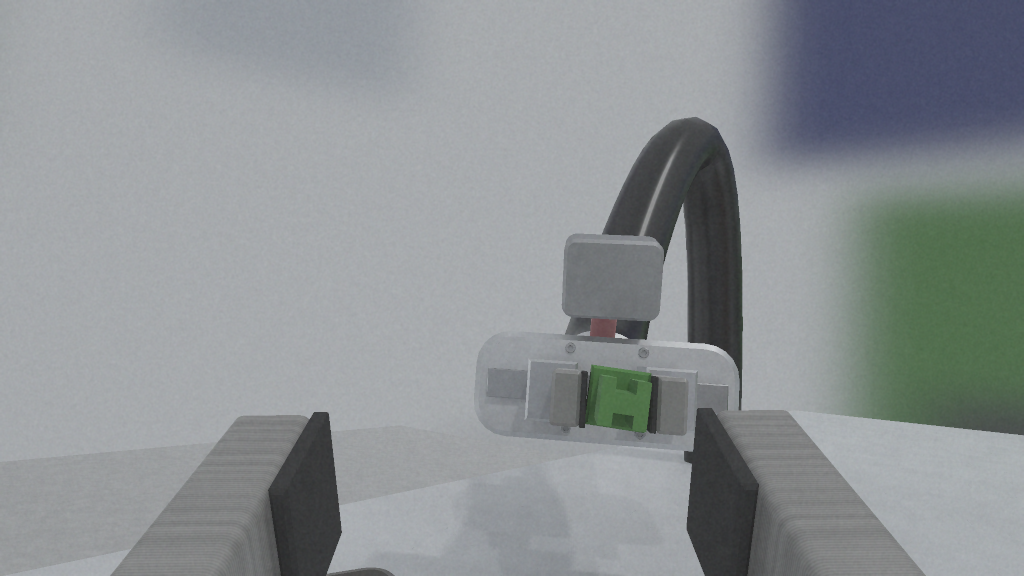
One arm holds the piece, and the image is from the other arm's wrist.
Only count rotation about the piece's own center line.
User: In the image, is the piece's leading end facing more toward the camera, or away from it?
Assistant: Toward

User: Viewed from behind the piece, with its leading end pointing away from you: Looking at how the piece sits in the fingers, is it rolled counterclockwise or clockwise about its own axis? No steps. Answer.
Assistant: Counterclockwise
